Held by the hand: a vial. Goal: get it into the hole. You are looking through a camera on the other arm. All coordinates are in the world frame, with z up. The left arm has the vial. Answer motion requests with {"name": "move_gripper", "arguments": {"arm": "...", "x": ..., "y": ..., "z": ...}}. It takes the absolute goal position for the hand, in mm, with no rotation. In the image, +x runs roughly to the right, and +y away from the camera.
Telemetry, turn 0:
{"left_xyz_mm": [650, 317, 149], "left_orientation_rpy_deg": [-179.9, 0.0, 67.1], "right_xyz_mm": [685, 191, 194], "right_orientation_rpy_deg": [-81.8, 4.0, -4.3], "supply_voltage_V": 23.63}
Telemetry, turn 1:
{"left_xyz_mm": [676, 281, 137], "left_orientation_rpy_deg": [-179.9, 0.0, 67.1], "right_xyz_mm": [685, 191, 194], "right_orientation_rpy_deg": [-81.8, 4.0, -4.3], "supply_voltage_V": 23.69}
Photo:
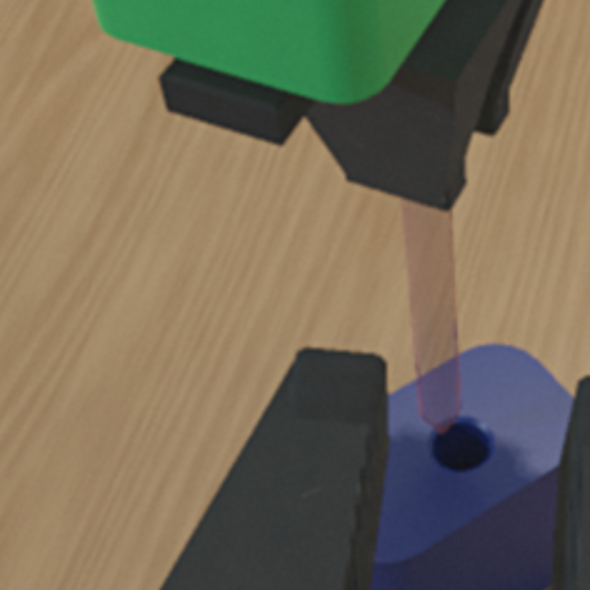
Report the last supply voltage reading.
23.69 V

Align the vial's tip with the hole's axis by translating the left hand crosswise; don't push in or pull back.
{"name": "move_gripper", "arguments": {"arm": "left", "x": 680, "y": 281, "z": 137}}
